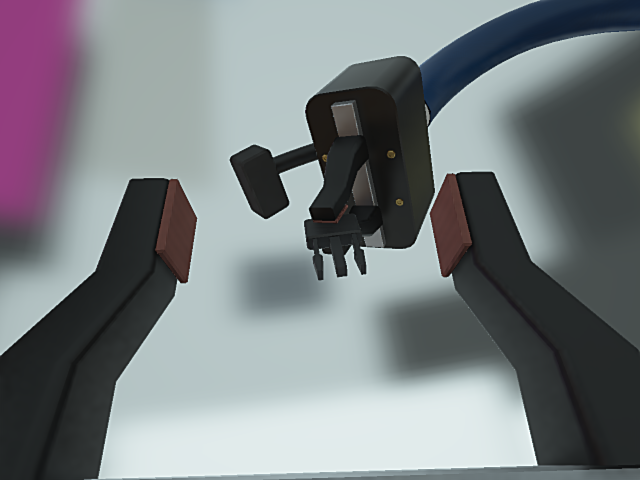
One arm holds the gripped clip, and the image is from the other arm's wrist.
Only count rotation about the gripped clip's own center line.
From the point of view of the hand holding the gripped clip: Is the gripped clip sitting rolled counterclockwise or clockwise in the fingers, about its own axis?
counterclockwise
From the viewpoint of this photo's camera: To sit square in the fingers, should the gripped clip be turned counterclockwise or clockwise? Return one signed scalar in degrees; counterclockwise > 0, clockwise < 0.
10
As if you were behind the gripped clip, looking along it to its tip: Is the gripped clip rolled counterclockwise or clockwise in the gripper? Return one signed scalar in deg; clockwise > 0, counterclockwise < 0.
-10
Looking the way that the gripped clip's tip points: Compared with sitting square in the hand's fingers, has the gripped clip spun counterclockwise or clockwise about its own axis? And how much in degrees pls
counterclockwise, 10°
